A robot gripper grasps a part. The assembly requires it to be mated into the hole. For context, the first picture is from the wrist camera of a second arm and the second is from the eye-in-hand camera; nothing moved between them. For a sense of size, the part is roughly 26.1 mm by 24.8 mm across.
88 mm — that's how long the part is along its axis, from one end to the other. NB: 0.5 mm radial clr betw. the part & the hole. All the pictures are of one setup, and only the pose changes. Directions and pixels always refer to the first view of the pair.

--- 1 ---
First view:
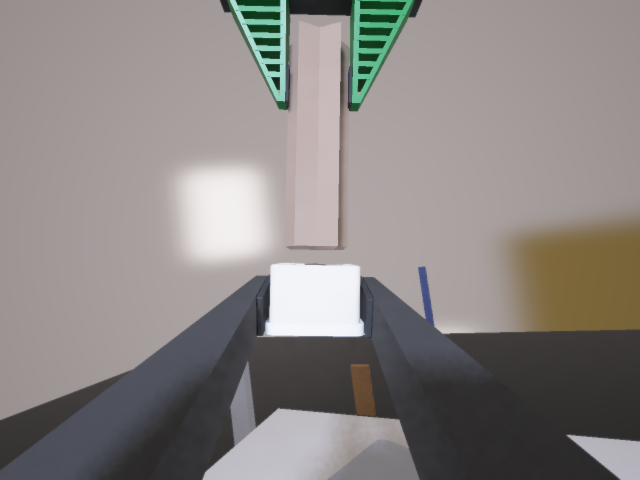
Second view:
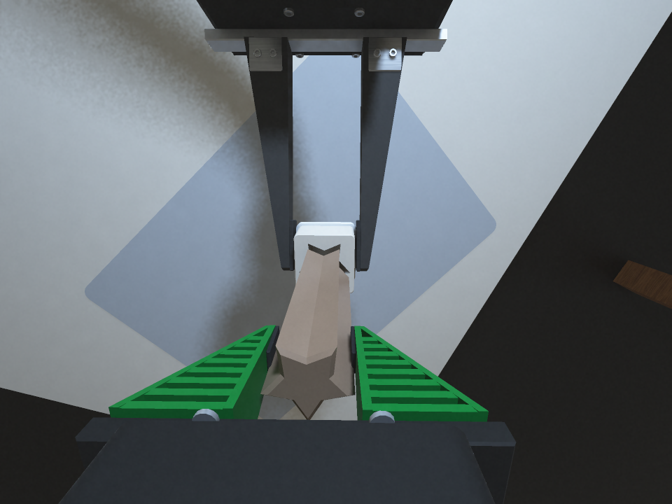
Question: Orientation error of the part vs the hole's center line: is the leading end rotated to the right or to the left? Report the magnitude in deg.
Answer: 0 degrees
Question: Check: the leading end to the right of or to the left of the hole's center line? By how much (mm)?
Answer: 0 mm
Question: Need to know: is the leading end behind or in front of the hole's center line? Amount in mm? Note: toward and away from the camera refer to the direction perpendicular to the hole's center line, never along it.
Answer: 0 mm
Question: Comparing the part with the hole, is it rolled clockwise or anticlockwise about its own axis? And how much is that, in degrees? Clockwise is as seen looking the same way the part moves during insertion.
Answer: 0 degrees
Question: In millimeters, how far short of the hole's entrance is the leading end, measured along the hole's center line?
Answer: 6 mm

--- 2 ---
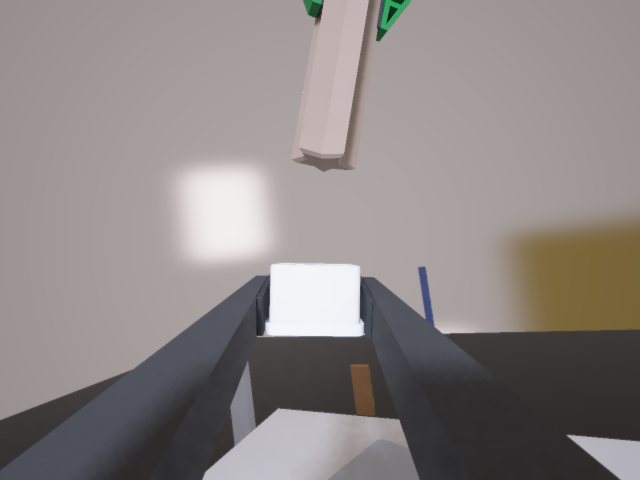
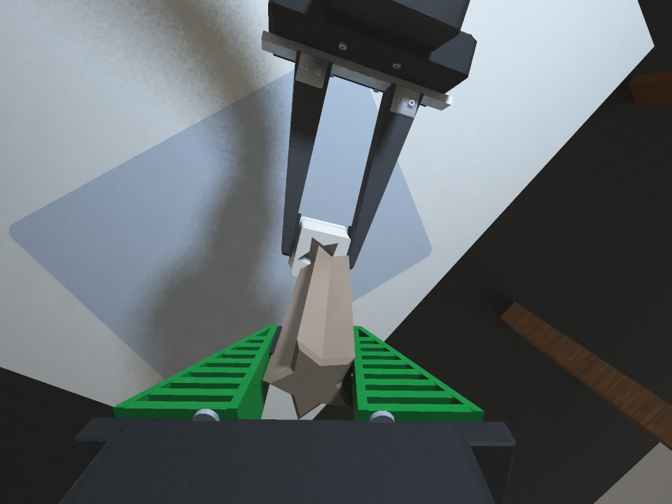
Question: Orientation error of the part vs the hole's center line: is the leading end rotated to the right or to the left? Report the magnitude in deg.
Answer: Left, 8 degrees
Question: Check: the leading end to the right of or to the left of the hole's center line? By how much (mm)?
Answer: Right, 2 mm
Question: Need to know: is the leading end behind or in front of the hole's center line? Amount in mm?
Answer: In front, 7 mm
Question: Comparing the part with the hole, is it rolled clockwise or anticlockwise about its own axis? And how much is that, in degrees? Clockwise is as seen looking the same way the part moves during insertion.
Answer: Clockwise, 4 degrees
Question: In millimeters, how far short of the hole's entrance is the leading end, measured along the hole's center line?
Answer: 39 mm

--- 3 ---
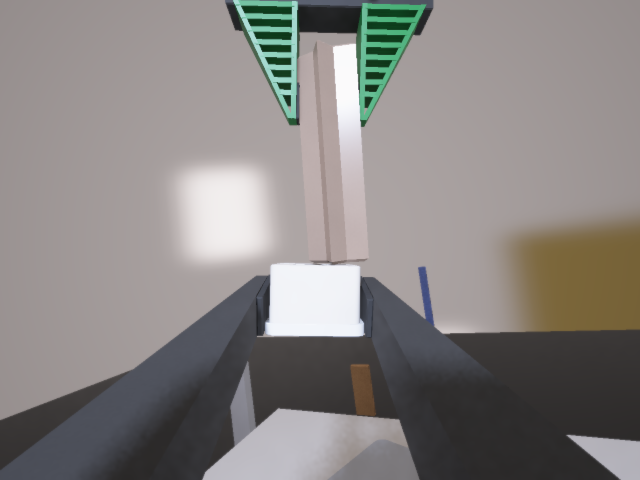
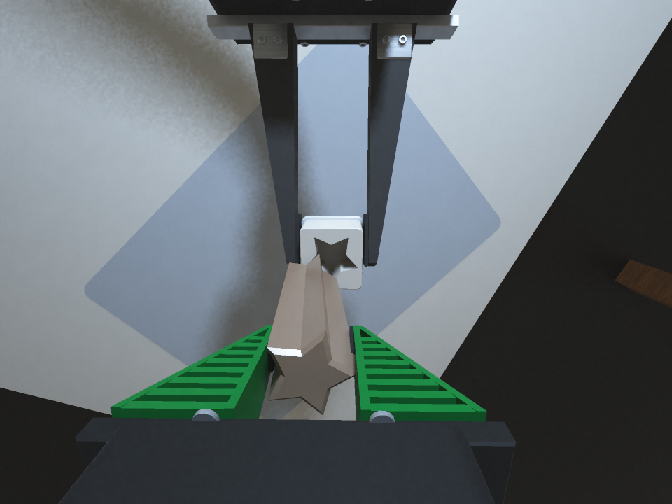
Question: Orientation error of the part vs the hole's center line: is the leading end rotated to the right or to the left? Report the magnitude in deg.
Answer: Right, 5 degrees
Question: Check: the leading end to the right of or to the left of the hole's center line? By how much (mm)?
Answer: Right, 11 mm
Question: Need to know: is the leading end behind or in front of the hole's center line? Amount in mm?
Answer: Behind, 10 mm
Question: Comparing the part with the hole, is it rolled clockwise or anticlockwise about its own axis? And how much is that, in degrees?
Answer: Anticlockwise, 16 degrees
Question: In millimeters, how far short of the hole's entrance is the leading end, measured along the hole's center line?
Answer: 1 mm
